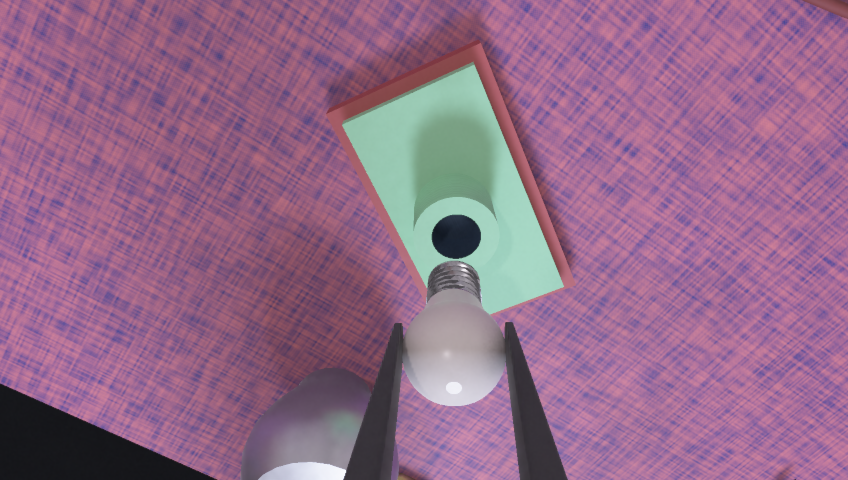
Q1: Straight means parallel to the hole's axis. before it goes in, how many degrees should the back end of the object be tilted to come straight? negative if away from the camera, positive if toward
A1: +2°
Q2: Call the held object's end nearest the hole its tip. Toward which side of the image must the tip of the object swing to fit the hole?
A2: Left
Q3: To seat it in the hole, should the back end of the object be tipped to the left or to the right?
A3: right
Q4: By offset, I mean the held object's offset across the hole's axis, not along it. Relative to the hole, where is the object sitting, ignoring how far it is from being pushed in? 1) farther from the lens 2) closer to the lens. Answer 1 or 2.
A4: 2
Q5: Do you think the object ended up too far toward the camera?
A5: Yes
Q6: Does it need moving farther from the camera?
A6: Yes.
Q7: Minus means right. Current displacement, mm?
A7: 2.4 mm
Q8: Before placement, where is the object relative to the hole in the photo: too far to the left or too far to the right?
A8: It's too far to the left.
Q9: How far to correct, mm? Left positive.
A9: -2.4 mm
